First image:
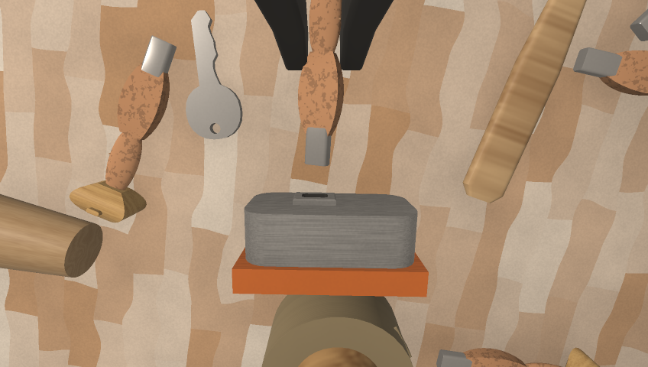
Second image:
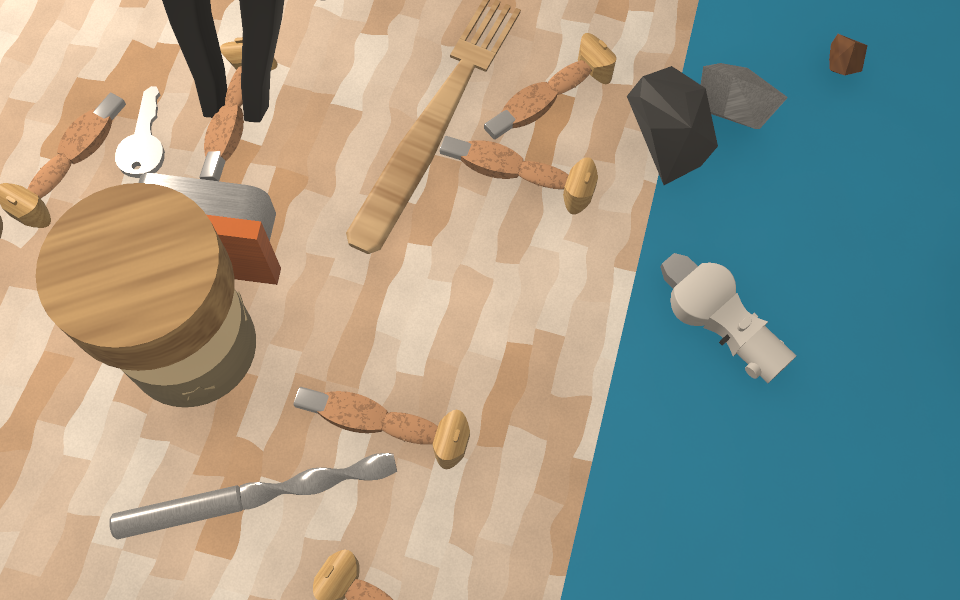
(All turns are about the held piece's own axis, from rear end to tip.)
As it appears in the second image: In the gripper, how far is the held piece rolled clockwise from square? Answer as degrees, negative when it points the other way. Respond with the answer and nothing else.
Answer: -21

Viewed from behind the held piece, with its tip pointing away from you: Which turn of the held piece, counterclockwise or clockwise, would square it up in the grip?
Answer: counterclockwise
